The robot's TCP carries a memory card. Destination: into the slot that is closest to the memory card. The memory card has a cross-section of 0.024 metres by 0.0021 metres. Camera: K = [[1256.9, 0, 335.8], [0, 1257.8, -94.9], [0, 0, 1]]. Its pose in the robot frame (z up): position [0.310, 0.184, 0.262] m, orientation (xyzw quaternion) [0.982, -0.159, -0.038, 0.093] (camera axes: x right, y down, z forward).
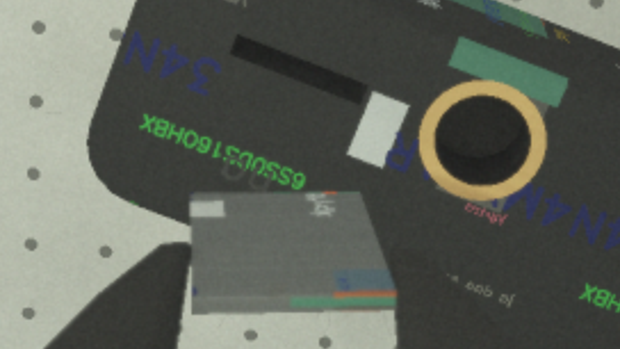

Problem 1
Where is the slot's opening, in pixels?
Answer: (298, 69)
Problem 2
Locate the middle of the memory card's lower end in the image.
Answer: (275, 198)
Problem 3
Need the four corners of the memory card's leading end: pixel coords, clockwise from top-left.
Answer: (190, 192), (359, 191), (359, 205), (189, 206)
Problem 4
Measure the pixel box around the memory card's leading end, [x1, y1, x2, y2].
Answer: [189, 191, 359, 206]
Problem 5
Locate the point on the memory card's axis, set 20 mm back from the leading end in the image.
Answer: (287, 260)
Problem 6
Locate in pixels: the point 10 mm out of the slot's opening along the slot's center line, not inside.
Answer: (294, 87)
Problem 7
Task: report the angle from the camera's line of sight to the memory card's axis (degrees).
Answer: 23
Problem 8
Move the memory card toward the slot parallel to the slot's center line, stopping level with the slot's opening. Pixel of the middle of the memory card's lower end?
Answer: (303, 71)
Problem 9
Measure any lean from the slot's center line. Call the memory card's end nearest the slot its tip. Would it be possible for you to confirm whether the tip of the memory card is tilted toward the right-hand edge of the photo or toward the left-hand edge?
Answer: It is tilted toward the left-hand edge.
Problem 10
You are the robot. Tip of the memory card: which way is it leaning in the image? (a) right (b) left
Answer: b
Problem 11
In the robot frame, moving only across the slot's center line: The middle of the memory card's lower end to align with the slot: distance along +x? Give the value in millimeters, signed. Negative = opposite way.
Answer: -0.6
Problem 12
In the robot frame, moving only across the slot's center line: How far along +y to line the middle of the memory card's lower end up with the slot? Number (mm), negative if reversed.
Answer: 0.6
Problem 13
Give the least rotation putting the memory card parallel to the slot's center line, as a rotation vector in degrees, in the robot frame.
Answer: [-1, -10, 0]
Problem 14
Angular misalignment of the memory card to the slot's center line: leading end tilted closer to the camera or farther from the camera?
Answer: Farther
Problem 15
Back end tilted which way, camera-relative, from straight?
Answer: Toward the camera.
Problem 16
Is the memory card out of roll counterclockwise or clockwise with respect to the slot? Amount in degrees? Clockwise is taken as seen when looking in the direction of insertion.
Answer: 19 deg counterclockwise
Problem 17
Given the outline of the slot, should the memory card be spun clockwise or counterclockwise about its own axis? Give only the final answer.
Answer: Clockwise
